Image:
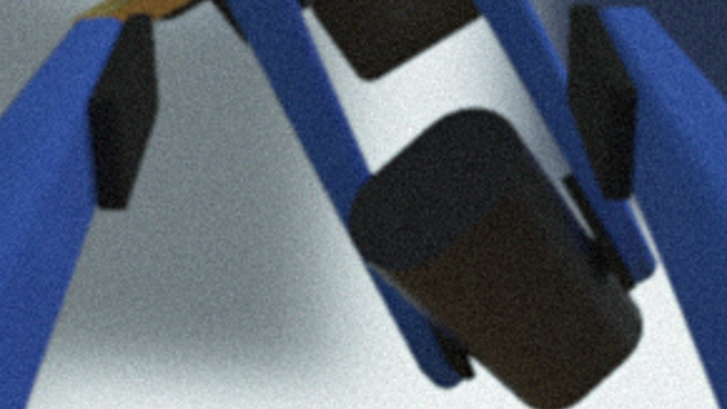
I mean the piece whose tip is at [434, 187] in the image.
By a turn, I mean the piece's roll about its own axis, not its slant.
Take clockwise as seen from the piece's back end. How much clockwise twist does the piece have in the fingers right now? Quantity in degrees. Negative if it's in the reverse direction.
13
